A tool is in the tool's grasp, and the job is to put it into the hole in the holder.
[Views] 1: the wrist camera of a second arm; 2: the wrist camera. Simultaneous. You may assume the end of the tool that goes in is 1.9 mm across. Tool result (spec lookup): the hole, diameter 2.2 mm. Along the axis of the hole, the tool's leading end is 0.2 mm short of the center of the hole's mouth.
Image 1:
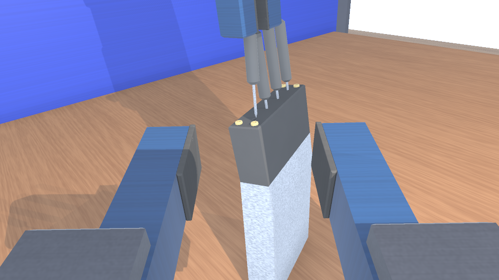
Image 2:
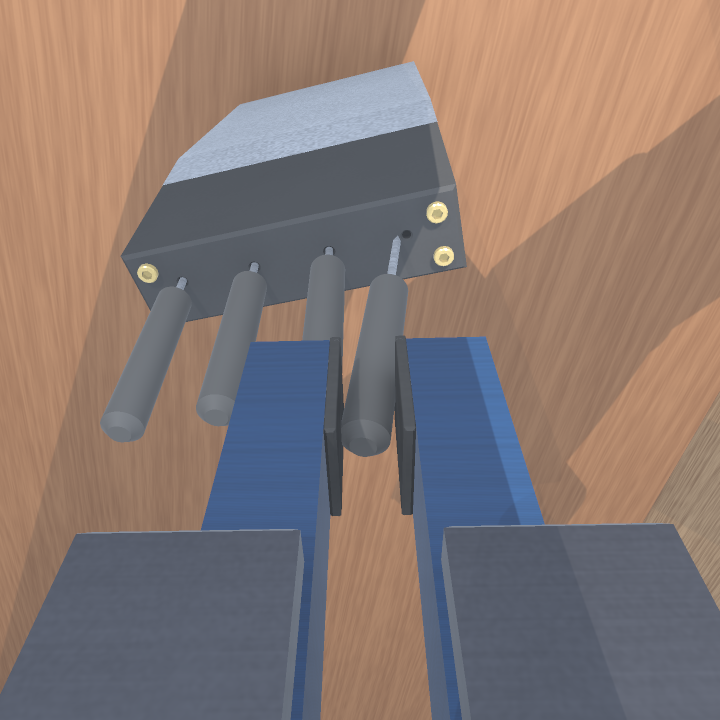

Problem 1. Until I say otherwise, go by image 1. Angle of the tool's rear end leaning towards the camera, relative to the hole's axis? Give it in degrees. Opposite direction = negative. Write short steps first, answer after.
If it were straight, the tool would be seen about 68° from end-on
It's seen about 73° from end-on
Its rear end leans 73 - 68 = 5° further from the camera, so its leading end points nearer to the camera
Final answer: -5
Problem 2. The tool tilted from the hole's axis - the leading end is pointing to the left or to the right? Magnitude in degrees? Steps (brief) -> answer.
Leading end at (256, 117)
50 mm back along its center line: (250, 42)
If it were straight, that would be at (243, 44)
The difference has a component of 7.4 px to the right
At about 1.58 px/mm, that's 7.4 / 1.58 = 4.7 mm
Its rear end leans asin(4.7 / 50) = 5° that way, so its leading end points to the left
Final answer: left, 5 degrees
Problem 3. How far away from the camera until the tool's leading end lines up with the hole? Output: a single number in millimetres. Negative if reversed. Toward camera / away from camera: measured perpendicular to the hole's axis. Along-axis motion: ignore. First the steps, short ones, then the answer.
Image 1: leading end at (256, 117), hole at (254, 119)
Image 2: leading end at (397, 236), hole at (406, 235)
Let g be the gap along the axis, d the offset away from image 1's camera, and s the offset to the right in image 1
s ≈ 1.5 mm
In image 1 it looks 0.8 mm out along the axis: 0.93 g + 0.37 d = 0.8
In image 2 it looks -2.2 mm across the axis (right is positive): -0.82 d - 0.57 s = -2.2
Solving: g = 0.2 mm, d = 1.6 mm
Final answer: -1.6
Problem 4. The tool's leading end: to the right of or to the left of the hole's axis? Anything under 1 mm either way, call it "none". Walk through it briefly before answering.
Leading end at (256, 117), hole at (254, 119)
Gap along the axis ≈ 0.2 mm
Pushed straight in, it lands at (256, 117)
Its miss has a component of 2.2 px to the right
Scale that way ≈ 1.45 px/mm
Offset = 2.2 / 1.45 = 1.5 mm
Final answer: right
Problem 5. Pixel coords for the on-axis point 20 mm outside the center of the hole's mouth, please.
(249, 91)
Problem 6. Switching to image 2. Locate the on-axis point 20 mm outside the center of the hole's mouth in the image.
(412, 277)
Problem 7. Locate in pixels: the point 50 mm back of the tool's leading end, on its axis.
(377, 362)
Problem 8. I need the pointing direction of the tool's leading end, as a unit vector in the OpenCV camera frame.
[0.13, -0.64, 0.76]
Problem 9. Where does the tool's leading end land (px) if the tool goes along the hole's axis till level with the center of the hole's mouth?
(397, 235)
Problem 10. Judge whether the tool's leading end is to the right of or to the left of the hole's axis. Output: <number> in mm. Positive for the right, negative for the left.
-2.2
